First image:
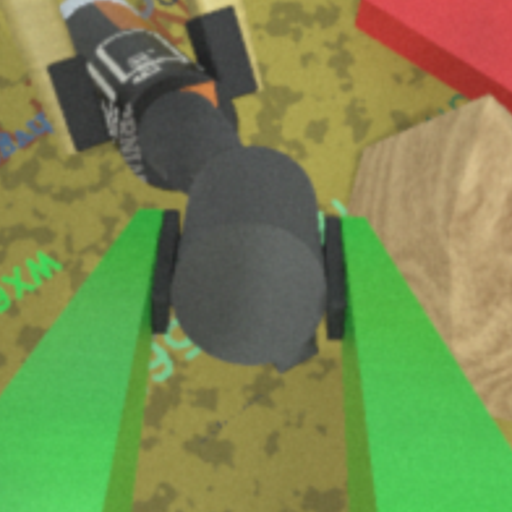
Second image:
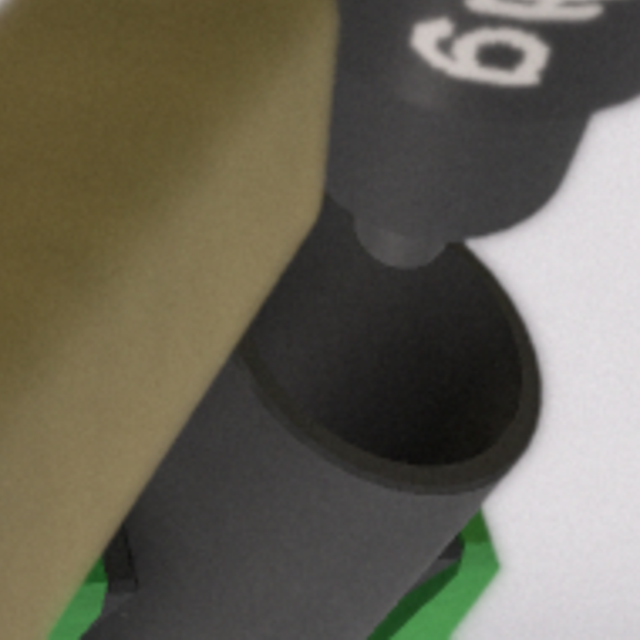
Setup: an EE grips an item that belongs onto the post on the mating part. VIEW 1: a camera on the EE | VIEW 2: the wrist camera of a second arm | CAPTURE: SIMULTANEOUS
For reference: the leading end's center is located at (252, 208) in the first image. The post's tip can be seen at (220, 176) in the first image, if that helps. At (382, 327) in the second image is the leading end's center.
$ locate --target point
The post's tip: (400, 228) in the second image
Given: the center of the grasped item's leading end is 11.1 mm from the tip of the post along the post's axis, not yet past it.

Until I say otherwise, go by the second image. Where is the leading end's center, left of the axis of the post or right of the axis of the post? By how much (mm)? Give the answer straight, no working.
0 mm
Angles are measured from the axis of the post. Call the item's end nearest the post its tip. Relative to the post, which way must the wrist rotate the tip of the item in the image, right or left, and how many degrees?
Left, 15 degrees
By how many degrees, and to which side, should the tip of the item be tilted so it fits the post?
15° to the left
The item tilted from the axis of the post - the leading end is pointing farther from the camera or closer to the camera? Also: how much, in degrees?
Farther, 11°
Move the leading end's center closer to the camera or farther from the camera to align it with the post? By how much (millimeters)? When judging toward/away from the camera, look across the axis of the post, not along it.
Closer, 2 mm
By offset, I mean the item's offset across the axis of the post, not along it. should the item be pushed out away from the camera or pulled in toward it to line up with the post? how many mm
pulled in toward the camera, 2 mm
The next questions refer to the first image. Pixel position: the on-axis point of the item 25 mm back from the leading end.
(249, 280)
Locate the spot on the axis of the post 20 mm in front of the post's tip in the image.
(265, 224)
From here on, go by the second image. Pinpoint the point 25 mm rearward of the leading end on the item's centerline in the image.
(188, 581)
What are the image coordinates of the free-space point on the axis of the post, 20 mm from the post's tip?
(345, 440)
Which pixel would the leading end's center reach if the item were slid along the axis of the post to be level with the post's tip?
(415, 203)
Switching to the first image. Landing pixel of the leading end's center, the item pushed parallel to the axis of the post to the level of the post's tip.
(228, 182)
